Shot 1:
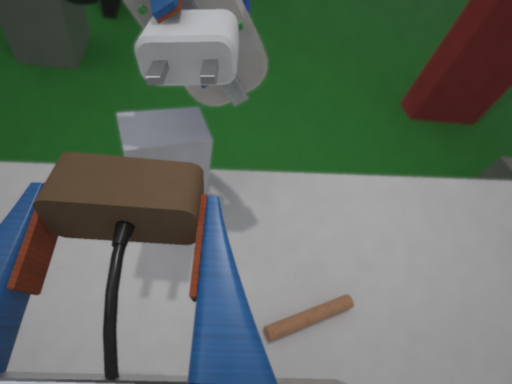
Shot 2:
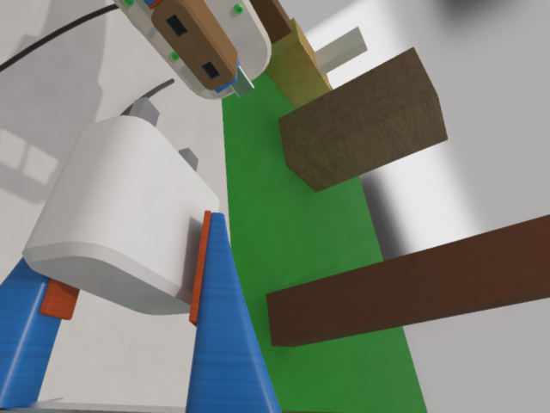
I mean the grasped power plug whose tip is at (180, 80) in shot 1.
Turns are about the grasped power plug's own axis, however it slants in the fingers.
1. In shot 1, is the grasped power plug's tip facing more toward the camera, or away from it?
toward
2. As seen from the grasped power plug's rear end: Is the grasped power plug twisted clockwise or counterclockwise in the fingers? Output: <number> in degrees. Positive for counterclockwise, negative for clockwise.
26
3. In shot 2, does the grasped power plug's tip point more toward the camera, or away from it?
away
